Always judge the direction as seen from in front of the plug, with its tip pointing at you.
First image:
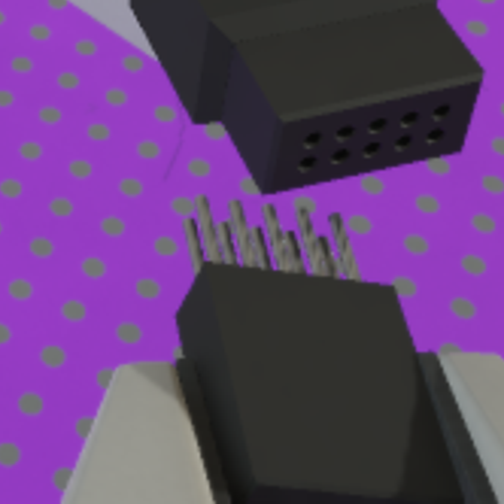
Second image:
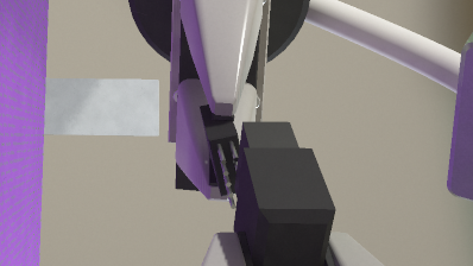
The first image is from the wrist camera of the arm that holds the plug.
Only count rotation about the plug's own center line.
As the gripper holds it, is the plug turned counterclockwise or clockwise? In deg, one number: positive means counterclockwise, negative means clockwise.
14
